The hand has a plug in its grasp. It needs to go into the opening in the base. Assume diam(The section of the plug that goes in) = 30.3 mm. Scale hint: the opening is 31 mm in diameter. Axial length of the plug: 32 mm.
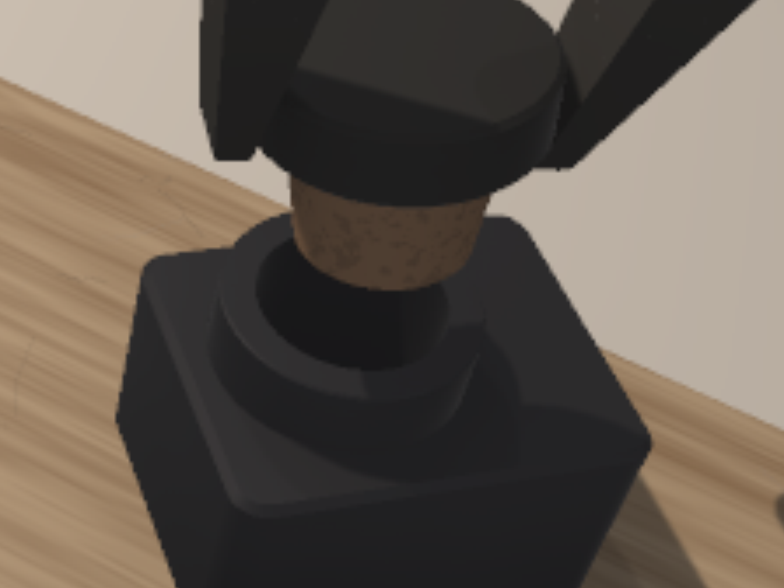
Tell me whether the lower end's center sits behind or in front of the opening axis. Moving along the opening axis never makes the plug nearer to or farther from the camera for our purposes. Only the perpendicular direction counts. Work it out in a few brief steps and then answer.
Lower end at [383, 232], opening at [352, 297]
Gap along the axis ≈ 22.4 mm
Pushed straight in, it lands at [351, 336]
Its miss has a component of 37.1 px toward the viewer
Scale that way ≈ 4.46 px/mm
Offset = 37.1 / 4.46 = 8.3 mm
Answer: in front
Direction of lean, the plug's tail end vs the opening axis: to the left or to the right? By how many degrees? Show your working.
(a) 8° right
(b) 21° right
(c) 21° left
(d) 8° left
Lower end at [383, 232]
30 mm back along its center line: [404, 59]
If it were straight, that would be at [432, 71]
The difference has a component of 30.7 px to the left
At about 7.52 px/mm, that's 30.7 / 7.52 = 4.1 mm
Its tail end leans asin(4.1 / 30) = 8° that way, so its lower end points to the right
Answer: d
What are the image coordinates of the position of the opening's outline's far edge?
[371, 235]
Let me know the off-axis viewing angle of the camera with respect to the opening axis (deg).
46°
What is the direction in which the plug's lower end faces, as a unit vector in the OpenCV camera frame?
[0.04, 0.74, 0.68]
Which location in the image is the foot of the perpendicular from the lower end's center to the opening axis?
[383, 193]
